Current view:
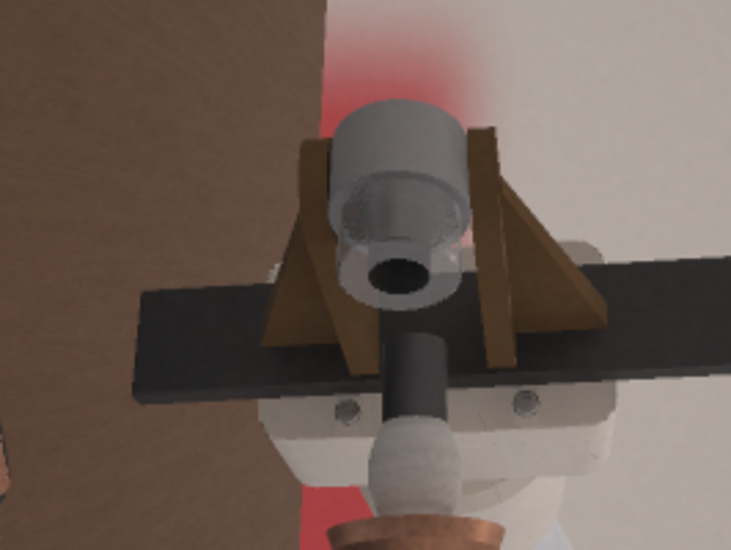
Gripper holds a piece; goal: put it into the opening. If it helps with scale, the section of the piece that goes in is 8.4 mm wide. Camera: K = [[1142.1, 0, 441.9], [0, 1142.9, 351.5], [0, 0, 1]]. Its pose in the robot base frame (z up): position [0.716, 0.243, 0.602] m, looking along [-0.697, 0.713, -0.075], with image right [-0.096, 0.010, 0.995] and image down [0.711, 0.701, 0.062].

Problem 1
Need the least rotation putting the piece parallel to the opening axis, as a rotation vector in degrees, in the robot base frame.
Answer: [1, 0, -12]
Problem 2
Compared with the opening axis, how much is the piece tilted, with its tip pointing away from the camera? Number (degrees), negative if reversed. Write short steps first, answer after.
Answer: Tip at (414, 343)
20 mm back along its center line: (415, 492)
If it were straight, that would be at (413, 481)
The difference has a component of 13.8 px further from the camera
At about 3.4 px/mm, that's 13.8 / 3.4 = 4.1 mm
Its tail end leans asin(4.1 / 20) = 12° that way, so its tip points nearer to the camera
Answer: -12
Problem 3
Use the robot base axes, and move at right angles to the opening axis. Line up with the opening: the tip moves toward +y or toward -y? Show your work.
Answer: Move to the right ≈ -2.1 mm, along [-0.11, 0.04, 0.99]
Move further from the camera ≈ 3.2 mm, along [-0.22, 0.97, -0.06]
y: -2.1 × 0.04 + 3.2 × 0.97 = 3.0 mm
Answer: +y
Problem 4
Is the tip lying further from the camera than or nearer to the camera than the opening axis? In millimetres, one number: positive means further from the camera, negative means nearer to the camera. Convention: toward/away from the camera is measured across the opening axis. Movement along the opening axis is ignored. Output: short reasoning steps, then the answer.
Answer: Tip at (414, 343), opening at (399, 277)
Gap along the axis ≈ 13.0 mm
Pushed straight in, it lands at (414, 263)
Its miss has a component of 13.4 px nearer to the camera
Scale that way ≈ 4.2 px/mm
Offset = 13.4 / 4.2 = 3.2 mm
Answer: -3.2
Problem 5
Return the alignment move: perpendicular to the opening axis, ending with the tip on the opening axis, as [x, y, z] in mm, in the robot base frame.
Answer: [-0.5, 3.0, -2.3]
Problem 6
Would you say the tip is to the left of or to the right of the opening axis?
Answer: right
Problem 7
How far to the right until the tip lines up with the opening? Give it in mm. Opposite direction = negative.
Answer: -2.1
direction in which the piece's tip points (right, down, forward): [-0.02, -0.94, 0.34]
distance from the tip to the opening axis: 3.8 mm
